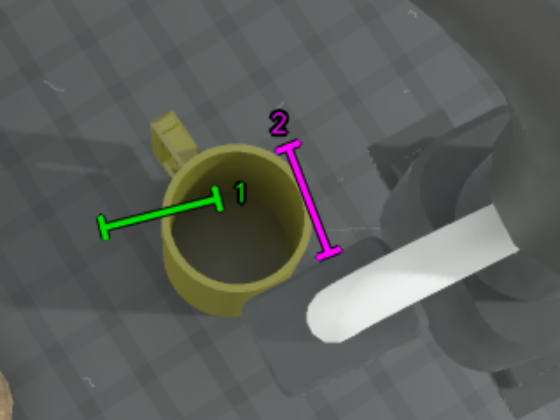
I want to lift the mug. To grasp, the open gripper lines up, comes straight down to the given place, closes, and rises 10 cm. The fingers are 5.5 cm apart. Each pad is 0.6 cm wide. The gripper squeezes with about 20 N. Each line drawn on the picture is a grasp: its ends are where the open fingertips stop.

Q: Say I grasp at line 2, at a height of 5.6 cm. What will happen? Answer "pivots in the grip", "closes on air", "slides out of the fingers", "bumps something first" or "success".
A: slides out of the fingers
